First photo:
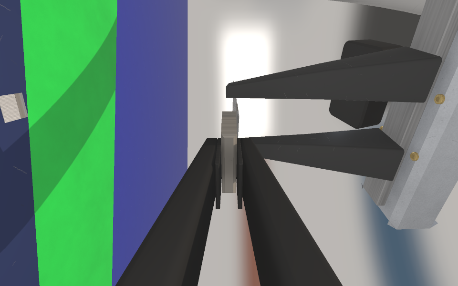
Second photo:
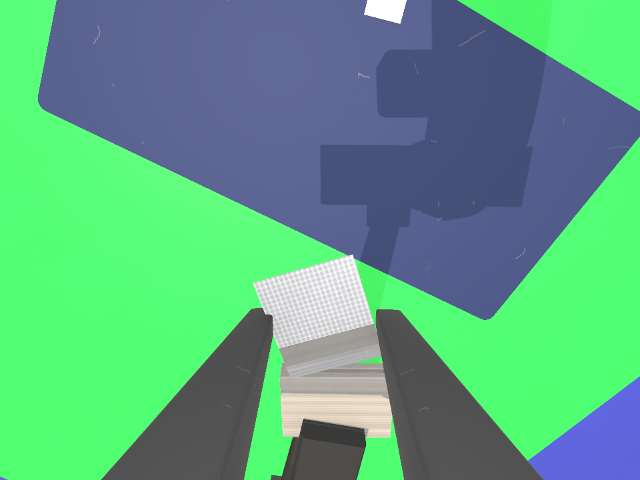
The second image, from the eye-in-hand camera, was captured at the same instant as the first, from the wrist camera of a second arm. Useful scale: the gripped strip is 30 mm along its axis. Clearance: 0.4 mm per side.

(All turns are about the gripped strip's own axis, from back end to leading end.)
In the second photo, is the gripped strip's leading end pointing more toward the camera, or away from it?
Away
